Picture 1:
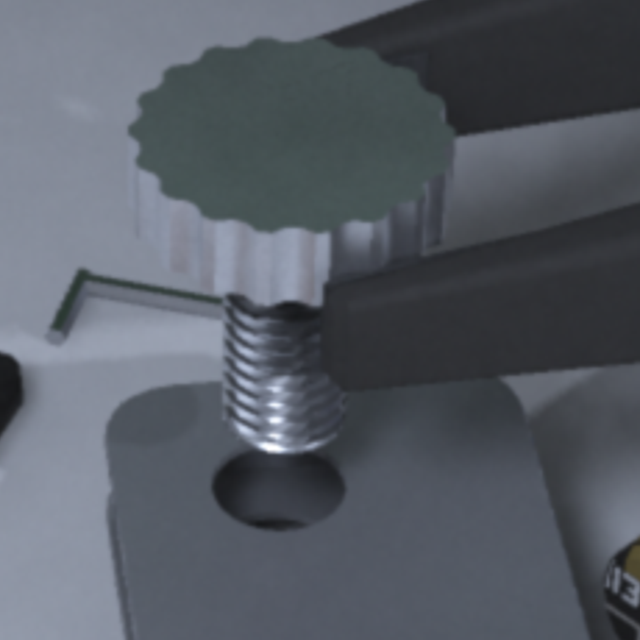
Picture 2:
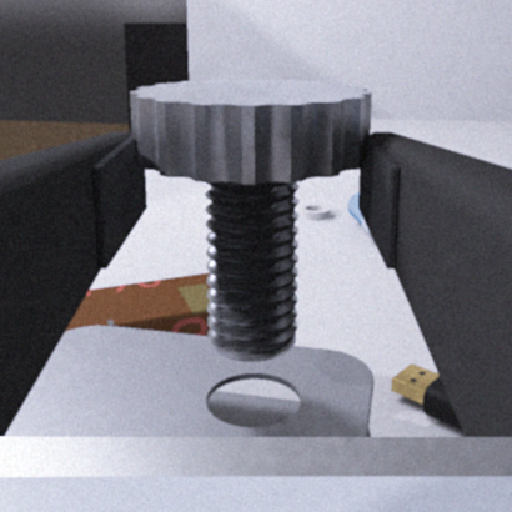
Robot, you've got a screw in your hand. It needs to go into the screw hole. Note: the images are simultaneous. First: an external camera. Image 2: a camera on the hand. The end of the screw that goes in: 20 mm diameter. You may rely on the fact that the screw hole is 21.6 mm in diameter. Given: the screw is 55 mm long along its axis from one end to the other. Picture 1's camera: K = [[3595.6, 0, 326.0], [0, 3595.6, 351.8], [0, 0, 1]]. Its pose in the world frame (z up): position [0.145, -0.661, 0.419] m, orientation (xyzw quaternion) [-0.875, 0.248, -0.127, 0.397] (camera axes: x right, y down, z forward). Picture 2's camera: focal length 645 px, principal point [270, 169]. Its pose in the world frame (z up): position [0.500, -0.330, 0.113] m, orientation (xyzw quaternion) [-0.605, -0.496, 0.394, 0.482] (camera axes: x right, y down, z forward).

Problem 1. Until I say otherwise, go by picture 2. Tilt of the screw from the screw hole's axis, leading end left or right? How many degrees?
0 degrees
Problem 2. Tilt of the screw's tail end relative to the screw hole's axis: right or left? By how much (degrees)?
0 degrees
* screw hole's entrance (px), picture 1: [279, 484]
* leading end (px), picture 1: [284, 414]
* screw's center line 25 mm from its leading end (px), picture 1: [287, 291]
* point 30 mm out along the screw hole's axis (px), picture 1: [282, 341]
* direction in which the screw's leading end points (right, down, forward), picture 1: [-0.03, 0.76, 0.65]
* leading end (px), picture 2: [252, 340]
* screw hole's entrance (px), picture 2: [253, 398]
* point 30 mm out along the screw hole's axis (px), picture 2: [252, 274]
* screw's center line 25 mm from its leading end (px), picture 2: [252, 233]
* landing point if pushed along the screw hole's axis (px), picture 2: [253, 399]
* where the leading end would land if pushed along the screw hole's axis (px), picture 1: [282, 483]
